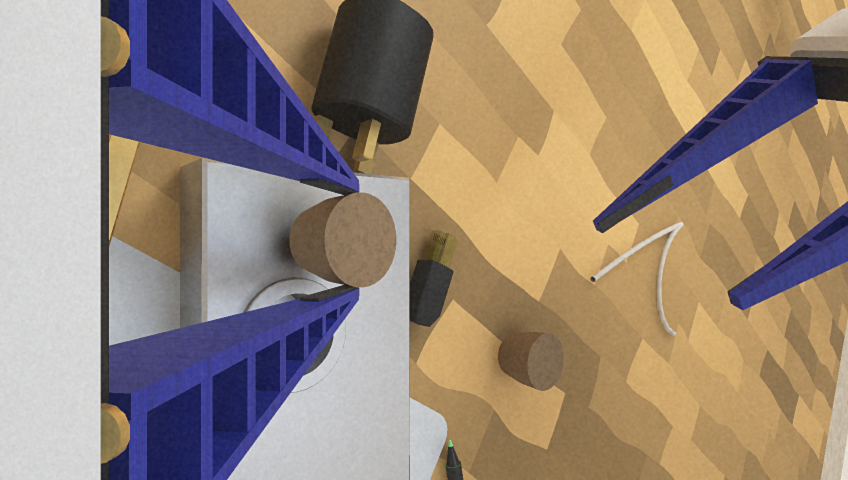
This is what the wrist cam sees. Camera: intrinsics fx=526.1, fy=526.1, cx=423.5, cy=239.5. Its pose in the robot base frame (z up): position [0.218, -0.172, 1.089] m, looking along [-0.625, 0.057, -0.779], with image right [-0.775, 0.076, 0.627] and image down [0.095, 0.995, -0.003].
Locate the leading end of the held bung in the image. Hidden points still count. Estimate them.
(317, 240)
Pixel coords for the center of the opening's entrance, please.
(296, 335)
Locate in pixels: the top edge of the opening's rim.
(303, 293)
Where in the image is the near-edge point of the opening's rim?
(256, 332)
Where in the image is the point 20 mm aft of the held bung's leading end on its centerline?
(356, 239)
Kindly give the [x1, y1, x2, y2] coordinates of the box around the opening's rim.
[255, 293, 333, 378]
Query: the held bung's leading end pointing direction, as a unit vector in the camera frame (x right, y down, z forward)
[-0.74, 0.00, 0.67]
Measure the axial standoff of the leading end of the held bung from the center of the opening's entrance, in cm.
0.3 cm
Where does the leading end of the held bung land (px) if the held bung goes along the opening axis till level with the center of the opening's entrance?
(312, 240)
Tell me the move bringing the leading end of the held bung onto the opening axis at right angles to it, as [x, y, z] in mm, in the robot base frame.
[8.8, 30.9, 0.0]
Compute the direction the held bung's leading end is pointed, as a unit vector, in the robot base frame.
[0.16, -0.02, -0.99]
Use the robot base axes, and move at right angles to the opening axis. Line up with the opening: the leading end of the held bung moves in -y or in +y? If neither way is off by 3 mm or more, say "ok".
+y
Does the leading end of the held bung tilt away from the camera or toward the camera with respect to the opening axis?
Toward
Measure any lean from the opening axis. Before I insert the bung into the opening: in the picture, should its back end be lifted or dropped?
Dropped
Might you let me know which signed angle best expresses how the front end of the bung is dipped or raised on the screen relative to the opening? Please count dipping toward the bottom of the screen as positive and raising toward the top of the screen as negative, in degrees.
+1.6°
